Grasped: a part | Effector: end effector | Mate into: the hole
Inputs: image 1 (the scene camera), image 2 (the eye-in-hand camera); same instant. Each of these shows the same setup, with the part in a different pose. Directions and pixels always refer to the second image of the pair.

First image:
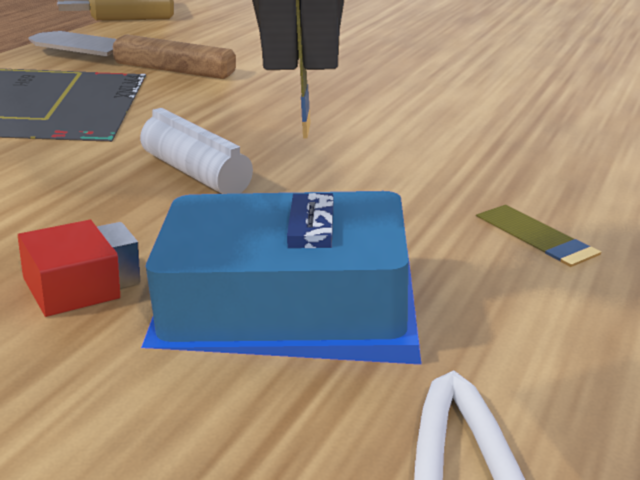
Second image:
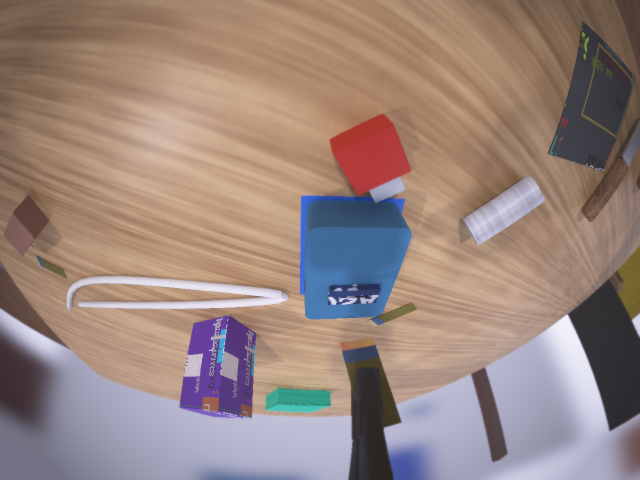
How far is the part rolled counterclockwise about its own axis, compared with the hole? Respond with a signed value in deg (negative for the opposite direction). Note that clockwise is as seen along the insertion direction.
0
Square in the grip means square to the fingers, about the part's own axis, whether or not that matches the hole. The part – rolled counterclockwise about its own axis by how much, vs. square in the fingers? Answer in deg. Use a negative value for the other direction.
0
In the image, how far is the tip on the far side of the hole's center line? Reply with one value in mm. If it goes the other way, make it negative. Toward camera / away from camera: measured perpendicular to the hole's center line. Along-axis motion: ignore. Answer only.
-1
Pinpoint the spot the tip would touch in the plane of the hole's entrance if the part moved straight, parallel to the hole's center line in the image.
(349, 297)

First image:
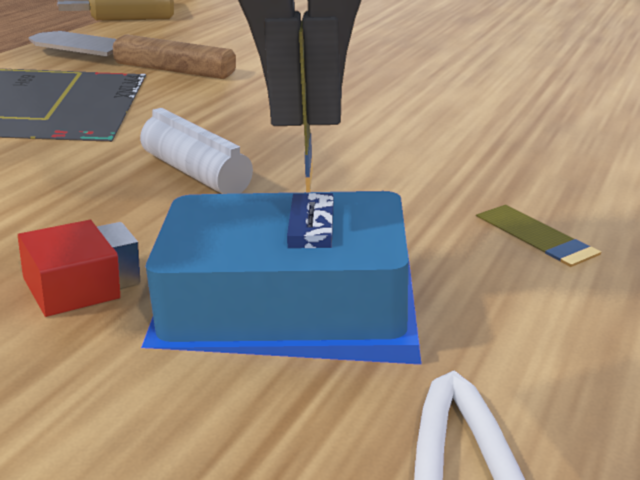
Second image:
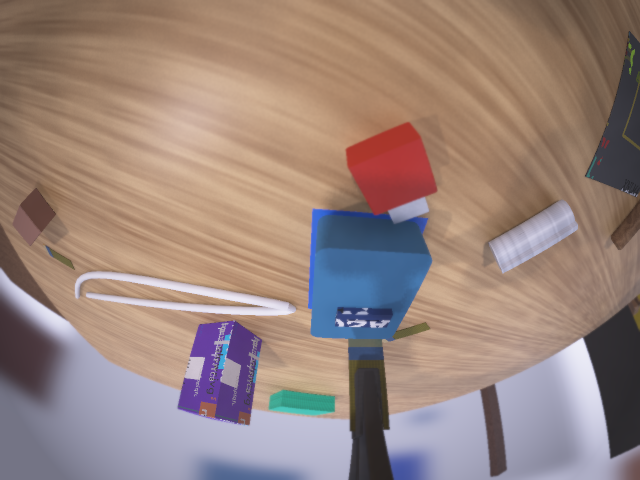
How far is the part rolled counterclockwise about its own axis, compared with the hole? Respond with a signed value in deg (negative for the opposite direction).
0
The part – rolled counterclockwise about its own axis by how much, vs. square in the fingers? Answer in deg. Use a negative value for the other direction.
0
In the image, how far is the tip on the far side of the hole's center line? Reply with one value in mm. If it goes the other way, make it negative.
0
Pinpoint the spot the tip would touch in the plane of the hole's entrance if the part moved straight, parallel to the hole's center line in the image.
(363, 321)

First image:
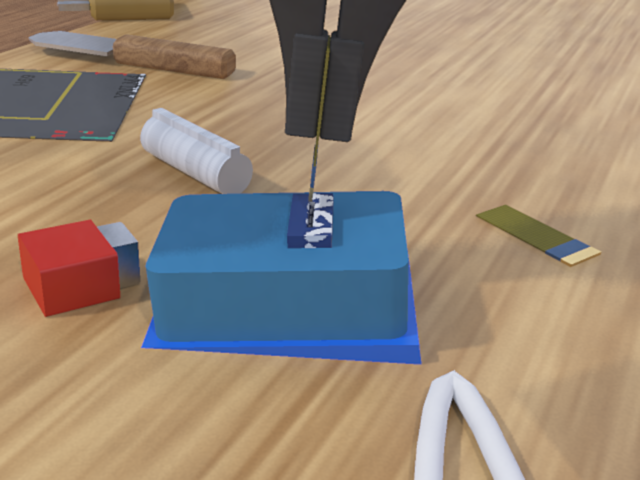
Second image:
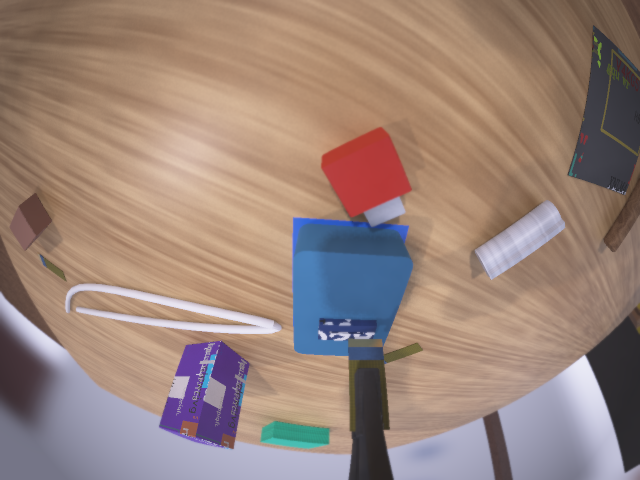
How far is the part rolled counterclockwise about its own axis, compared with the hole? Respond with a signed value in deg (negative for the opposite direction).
0
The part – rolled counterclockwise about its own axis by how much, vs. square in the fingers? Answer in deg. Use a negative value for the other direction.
0
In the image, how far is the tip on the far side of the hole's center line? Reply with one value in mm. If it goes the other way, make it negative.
2
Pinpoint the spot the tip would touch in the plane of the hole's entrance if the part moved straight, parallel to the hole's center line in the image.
(364, 333)

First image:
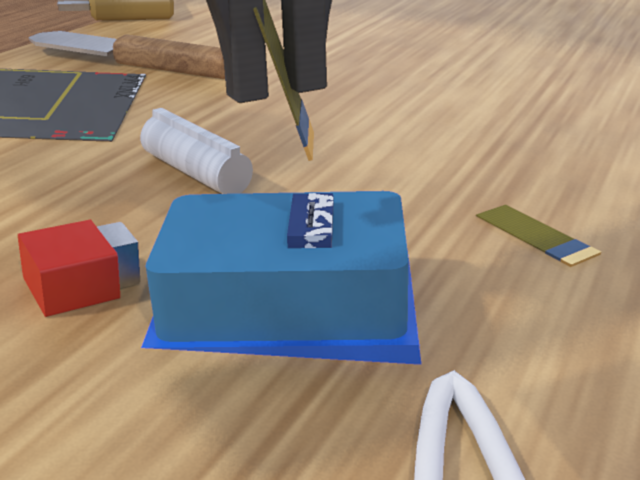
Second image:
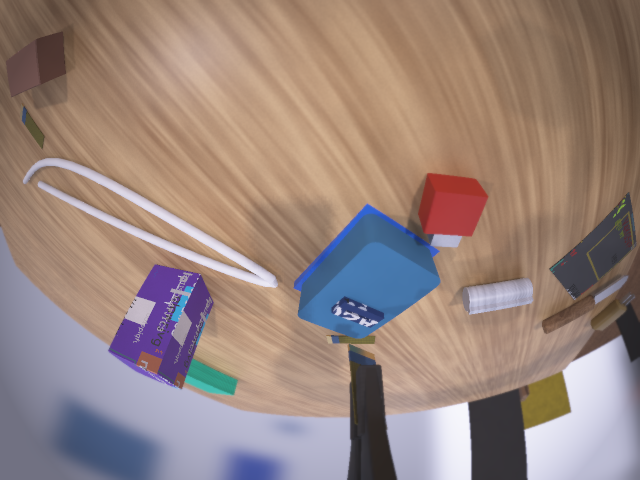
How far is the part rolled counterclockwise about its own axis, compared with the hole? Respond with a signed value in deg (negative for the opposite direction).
0
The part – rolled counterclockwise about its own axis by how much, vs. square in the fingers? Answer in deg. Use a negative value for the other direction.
-29
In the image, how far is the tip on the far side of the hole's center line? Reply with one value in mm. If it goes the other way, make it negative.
2
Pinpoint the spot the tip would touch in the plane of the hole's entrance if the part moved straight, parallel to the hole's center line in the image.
(360, 317)
